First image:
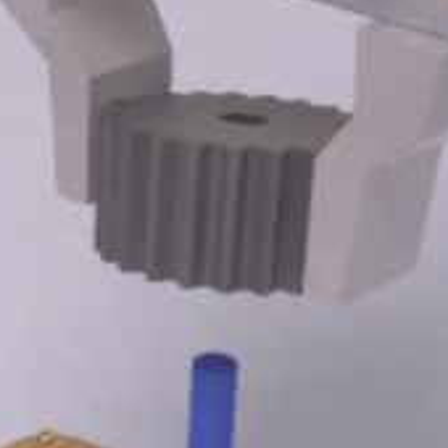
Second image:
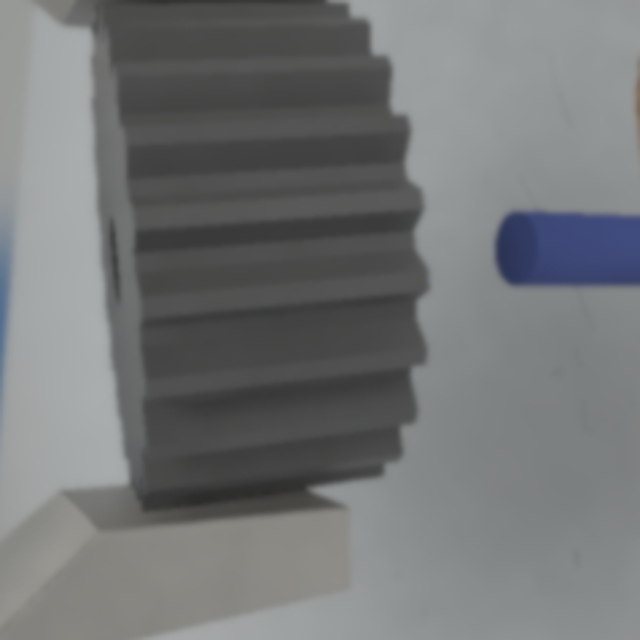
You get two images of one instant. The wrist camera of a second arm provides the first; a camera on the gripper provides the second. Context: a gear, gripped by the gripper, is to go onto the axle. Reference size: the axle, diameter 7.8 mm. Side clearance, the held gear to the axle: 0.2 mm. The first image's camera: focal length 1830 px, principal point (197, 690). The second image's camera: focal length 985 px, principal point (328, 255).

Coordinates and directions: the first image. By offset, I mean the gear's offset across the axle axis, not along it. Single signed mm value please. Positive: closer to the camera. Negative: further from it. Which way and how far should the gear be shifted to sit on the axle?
1.5

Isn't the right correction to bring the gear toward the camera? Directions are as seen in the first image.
Yes

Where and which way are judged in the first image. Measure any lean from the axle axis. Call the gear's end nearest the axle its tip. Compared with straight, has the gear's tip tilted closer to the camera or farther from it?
Closer to the camera.

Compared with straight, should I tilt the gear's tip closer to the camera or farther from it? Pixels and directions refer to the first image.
Farther from the camera.

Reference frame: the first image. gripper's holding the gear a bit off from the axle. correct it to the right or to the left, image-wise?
to the left

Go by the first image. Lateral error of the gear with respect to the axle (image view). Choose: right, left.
Right
